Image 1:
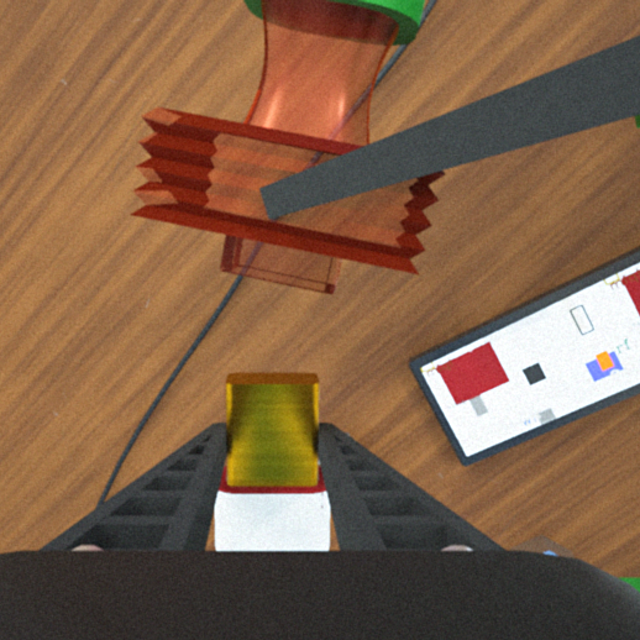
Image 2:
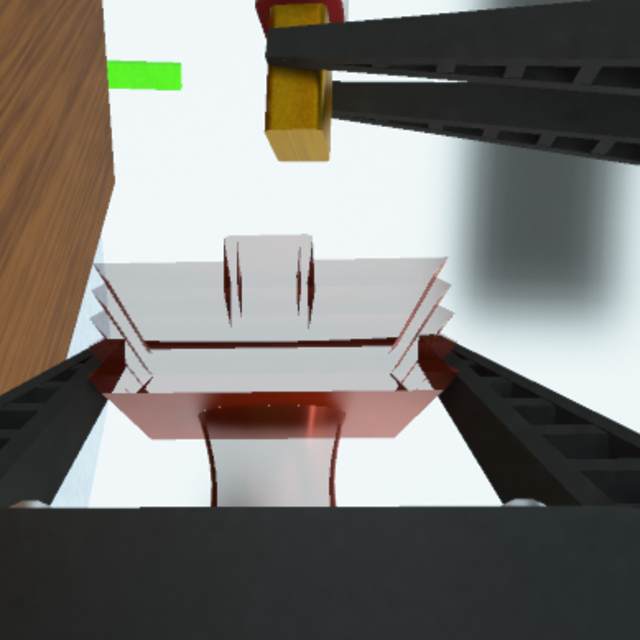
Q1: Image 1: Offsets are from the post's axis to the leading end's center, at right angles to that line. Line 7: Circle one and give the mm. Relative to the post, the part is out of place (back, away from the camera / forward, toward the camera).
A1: Back, away from the camera, 5.0 mm
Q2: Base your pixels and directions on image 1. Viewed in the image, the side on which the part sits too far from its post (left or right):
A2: Right
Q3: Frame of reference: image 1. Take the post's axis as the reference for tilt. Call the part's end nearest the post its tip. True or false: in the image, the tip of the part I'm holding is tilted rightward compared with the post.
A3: False
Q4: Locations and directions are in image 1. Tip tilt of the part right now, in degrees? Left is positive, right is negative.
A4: +11°
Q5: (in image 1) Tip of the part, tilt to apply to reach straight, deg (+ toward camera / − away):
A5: 5°
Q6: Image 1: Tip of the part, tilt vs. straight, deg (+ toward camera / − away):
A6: -5°
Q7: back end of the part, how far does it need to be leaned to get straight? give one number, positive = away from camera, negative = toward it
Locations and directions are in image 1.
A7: +5°
